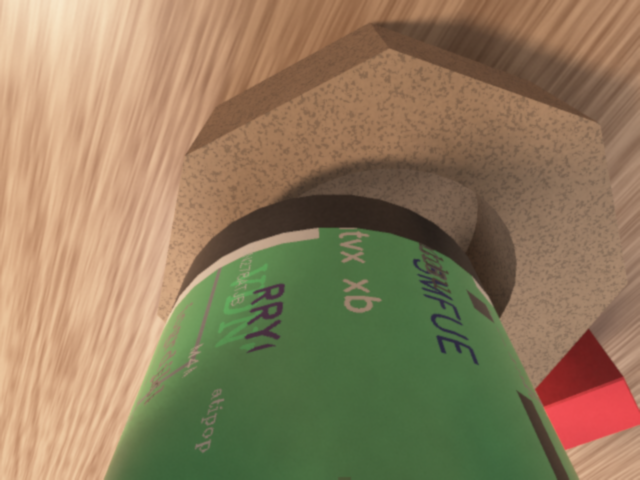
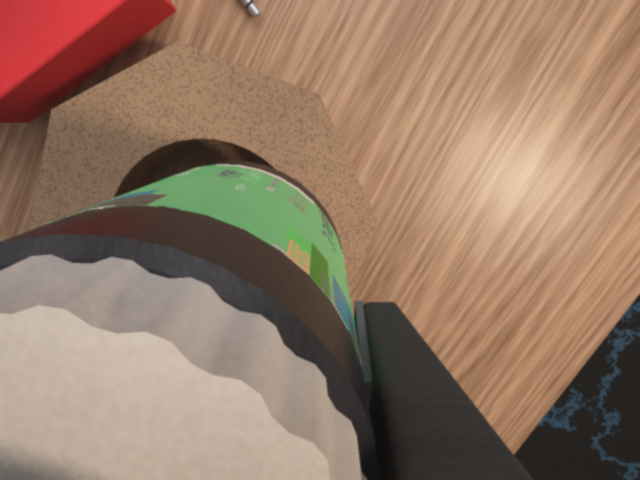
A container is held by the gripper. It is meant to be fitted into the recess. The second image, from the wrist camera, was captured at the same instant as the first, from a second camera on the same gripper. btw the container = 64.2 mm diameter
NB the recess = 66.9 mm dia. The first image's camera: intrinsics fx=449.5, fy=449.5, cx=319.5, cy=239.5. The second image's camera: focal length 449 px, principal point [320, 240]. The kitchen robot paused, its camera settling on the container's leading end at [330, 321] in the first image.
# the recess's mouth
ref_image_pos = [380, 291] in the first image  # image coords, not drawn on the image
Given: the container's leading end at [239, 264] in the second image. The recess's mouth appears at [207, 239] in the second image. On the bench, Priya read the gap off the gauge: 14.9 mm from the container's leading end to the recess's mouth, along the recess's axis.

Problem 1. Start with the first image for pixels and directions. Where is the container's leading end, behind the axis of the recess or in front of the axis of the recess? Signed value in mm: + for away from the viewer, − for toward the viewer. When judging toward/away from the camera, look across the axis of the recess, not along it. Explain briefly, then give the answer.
The first image: leading end at [330, 321], recess at [380, 291]
The second image: leading end at [239, 264], recess at [207, 239]
Let g be the gap along the axis, d the offset away from the first image's camera, and s the offset to the right in the first image
s ≈ -12.5 mm
In the first image it looks 4.4 mm out along the axis: 0.64 g + 0.76 d + 0.06 s = 4.4
In the second image it looks -0.5 mm out along the axis: 0.35 g - 0.6 d + 0.72 s = -0.5
Solving: g = 14.7 mm, d = -5.6 mm
=> -5.6

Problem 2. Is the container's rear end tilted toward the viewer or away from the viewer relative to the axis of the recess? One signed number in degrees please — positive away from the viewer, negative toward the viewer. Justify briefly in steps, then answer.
Leading end at [330, 321]
30 mm back along its center line: [335, 449]
If it were straight, that would be at [335, 449]
The difference has a component of 0.0 px away from the viewer
At about 3.65 px/mm, that's 0.0 / 3.65 = 0.0 mm
Its rear end leans asin(0.0 / 30) = 0° that way
=> 0

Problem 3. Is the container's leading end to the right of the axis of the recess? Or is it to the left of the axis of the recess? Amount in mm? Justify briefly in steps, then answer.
Leading end at [330, 321], recess at [380, 291]
Gap along the axis ≈ 14.9 mm
Pushed straight in, it lands at [328, 279]
Its miss has a component of 50.3 px to the left
Scale that way ≈ 4.03 px/mm
Offset = 50.3 / 4.03 = 12.5 mm
=> left, 12.5 mm
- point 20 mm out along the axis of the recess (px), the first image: [391, 351]
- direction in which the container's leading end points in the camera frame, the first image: [-0.01, -0.54, 0.84]
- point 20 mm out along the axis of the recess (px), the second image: [191, 256]
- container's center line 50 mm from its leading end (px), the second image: [196, 341]
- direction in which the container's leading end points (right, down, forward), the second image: [0.00, -0.26, 0.97]
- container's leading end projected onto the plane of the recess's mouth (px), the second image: [246, 251]
